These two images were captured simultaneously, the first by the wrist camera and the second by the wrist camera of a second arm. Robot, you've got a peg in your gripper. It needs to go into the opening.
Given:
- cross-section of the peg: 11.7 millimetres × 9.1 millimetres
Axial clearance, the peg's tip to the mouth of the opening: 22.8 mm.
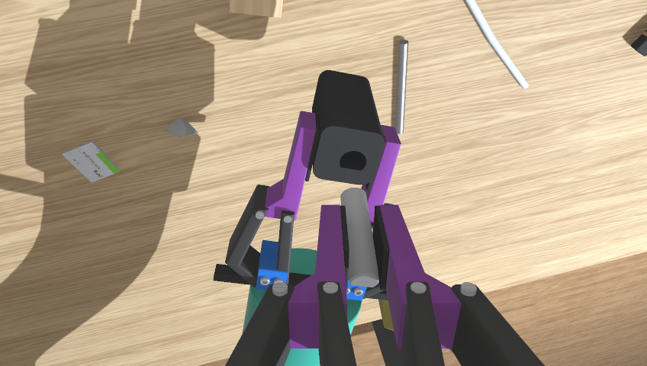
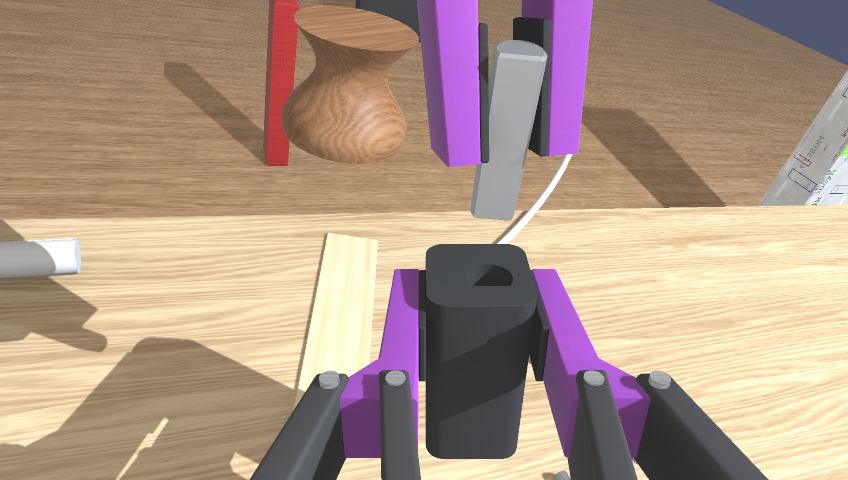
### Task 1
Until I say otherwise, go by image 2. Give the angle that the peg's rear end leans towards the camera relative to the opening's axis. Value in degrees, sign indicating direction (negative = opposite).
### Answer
+9
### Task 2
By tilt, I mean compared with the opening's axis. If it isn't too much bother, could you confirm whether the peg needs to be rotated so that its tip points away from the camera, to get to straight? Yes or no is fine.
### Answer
No
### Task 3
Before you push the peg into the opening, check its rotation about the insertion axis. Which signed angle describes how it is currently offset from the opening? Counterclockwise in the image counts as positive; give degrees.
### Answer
-4°
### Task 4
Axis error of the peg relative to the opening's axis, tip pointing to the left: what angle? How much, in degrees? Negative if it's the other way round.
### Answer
+5
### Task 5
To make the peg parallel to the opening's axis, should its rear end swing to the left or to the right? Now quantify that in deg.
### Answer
5 deg left
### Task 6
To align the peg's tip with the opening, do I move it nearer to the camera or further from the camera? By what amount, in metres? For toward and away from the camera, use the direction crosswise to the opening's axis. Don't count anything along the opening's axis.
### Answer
0.0026 m further
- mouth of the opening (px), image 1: [352, 162]
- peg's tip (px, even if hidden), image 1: [353, 195]
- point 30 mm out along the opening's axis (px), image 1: [358, 201]
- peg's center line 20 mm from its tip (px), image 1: [357, 230]
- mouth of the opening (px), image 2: [489, 277]
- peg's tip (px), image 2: [491, 212]
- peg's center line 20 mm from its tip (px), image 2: [503, 148]
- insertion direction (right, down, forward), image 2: [0.00, 0.85, 0.53]
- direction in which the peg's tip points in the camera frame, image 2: [-0.06, 0.75, 0.66]
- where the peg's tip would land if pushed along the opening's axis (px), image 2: [486, 282]
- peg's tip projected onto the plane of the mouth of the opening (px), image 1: [349, 165]
